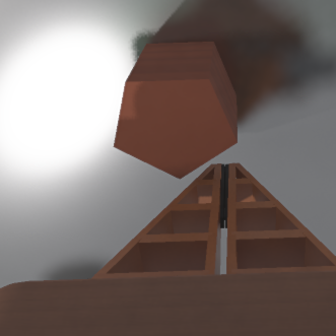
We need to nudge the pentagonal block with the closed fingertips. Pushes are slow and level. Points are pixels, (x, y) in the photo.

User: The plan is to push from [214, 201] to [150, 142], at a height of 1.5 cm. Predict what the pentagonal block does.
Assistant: It slides, and turns clockwise by about 25° (seen from above).
